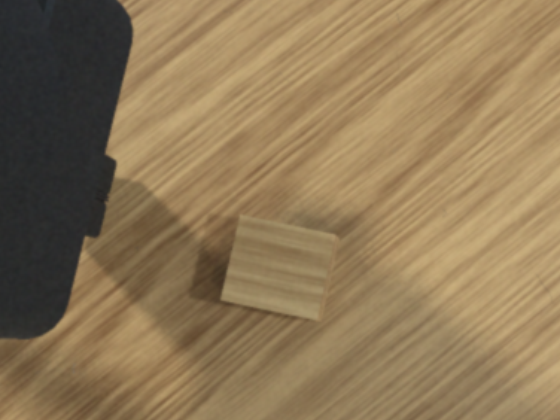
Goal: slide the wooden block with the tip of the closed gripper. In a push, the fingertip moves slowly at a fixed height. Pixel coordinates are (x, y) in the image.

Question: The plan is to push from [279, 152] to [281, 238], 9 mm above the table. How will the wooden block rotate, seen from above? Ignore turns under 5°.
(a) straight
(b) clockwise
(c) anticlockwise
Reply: a
